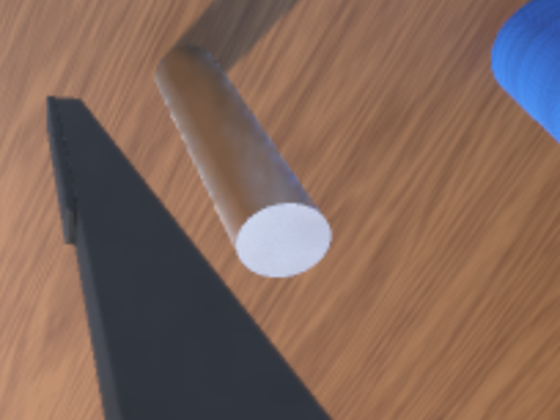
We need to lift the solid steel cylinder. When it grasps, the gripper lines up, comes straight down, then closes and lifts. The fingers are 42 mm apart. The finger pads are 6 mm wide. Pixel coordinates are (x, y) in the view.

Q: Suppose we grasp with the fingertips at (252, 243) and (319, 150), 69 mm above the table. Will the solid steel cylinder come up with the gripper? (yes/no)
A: no
